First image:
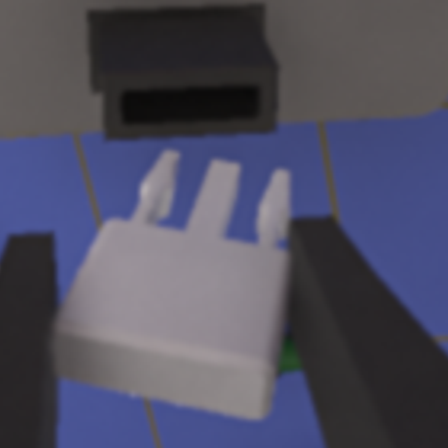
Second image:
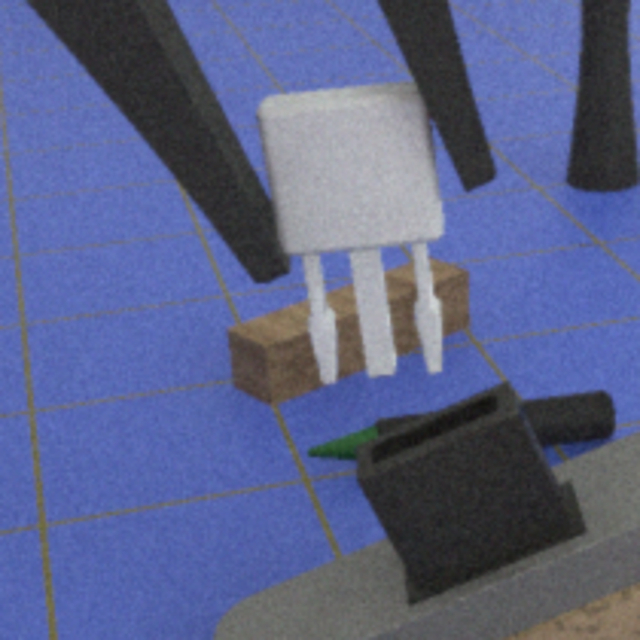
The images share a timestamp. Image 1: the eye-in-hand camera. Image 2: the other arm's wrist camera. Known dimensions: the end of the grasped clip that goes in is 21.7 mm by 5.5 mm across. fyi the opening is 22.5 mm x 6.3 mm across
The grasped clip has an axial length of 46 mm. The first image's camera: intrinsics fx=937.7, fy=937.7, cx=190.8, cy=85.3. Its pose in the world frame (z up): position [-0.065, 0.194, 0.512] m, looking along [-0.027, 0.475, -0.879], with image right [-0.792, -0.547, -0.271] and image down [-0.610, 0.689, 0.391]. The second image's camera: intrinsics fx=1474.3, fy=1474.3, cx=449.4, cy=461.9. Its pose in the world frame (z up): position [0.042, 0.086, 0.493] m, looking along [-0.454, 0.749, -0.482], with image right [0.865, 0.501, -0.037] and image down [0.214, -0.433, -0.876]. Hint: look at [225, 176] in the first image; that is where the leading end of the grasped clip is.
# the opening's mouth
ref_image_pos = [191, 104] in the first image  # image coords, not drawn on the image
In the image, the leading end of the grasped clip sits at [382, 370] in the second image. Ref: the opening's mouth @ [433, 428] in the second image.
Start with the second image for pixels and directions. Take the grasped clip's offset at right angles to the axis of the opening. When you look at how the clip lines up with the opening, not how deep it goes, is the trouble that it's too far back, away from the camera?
Yes

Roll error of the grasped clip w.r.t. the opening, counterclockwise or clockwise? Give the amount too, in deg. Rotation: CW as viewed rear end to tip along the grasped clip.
Clockwise, 5.1 degrees

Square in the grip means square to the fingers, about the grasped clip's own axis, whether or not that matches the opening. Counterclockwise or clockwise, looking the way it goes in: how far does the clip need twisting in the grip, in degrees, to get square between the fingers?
counterclockwise, 5.2 degrees

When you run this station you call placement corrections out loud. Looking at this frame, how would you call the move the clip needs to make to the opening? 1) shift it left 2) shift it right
2

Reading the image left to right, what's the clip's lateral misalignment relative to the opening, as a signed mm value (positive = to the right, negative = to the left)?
-3 mm
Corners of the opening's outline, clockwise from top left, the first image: [119, 90], [261, 83], [260, 119], [121, 126]
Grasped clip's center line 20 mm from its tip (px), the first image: [201, 246]
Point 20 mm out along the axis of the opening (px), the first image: [206, 165]
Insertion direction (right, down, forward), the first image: [-0.11, -0.40, 0.91]
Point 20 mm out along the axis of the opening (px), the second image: [381, 327]
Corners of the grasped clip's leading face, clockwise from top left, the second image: [325, 368], [441, 357], [441, 372], [322, 383]
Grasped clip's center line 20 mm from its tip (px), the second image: [365, 257]
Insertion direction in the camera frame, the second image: [0.40, 0.79, 0.47]
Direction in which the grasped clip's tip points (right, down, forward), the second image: [0.11, 0.86, 0.50]
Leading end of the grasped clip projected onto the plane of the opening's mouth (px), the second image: [407, 417]
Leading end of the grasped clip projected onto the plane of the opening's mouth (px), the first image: [217, 147]

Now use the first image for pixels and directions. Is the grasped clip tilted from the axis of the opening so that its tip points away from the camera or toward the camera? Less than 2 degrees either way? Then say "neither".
Away

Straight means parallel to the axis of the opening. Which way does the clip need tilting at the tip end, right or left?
Left

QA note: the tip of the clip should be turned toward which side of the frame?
Left

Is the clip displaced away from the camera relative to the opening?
Yes

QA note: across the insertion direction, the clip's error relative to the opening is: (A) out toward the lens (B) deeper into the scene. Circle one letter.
B
